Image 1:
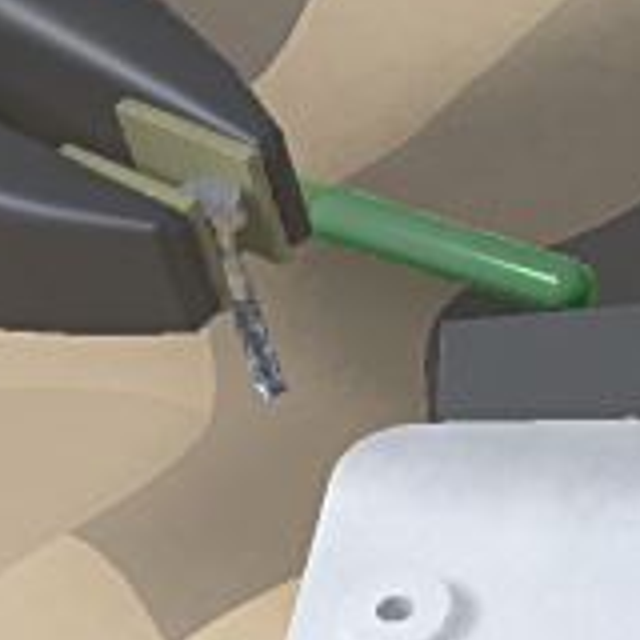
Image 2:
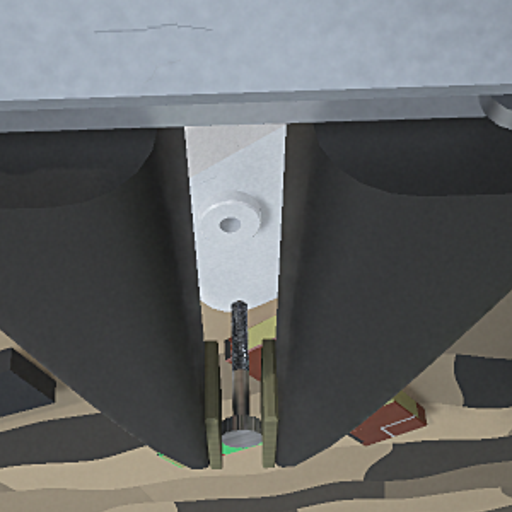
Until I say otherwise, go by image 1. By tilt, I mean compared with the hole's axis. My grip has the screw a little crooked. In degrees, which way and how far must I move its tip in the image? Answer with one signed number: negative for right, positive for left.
2°
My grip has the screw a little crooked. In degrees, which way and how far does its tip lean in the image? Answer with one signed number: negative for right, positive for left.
-2°
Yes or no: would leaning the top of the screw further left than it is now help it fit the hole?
no
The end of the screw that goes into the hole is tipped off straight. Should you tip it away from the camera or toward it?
toward
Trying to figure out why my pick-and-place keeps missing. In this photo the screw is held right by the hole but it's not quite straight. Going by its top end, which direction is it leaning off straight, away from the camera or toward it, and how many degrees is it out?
Toward the camera, 2°
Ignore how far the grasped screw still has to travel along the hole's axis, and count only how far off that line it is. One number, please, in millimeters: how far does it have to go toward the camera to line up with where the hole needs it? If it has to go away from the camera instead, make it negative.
+8.0 mm
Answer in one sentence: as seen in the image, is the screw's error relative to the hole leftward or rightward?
Its error is leftward.
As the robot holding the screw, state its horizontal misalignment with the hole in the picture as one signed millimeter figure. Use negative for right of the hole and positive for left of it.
+5.9 mm
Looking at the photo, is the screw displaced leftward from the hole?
Yes
